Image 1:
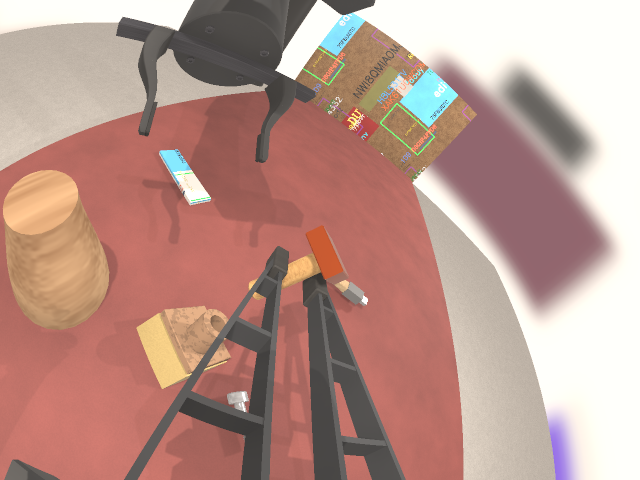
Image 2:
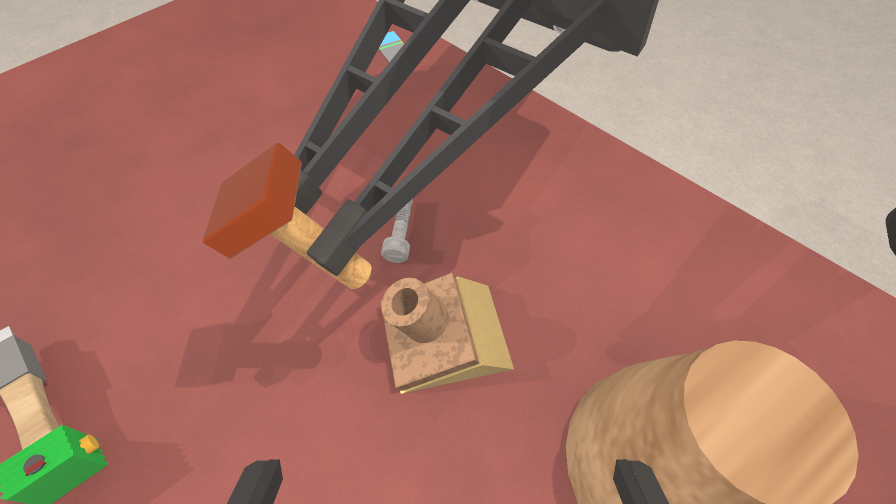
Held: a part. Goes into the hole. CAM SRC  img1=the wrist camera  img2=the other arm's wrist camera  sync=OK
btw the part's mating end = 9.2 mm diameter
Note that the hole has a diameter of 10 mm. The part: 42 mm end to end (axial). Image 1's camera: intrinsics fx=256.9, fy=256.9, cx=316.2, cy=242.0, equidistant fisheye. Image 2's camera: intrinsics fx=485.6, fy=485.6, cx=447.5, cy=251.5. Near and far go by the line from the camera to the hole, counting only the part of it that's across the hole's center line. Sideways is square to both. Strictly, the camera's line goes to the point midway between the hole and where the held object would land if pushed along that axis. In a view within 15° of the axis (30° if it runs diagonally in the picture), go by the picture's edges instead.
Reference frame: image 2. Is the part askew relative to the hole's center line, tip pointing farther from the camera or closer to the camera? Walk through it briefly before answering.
If it were straight, the part would be seen about 39° from end-on
It's seen about 55° from end-on
Its tail end leans 55 - 39 = 16° farther from the camera, so its tip points closer to the camera
Answer: Closer
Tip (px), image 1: (252, 291)
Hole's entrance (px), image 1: (218, 323)
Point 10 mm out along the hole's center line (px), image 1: (230, 314)
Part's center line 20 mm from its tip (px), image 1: (290, 274)
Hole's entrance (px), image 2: (404, 301)
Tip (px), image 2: (361, 277)
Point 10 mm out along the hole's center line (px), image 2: (391, 290)
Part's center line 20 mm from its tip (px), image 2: (311, 240)
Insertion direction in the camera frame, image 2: [0.35, 0.44, 0.83]
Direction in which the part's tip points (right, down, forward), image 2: [0.55, 0.51, 0.66]
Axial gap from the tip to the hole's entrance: 26.7 mm
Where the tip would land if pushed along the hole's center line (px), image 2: (401, 309)
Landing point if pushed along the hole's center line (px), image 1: (218, 319)
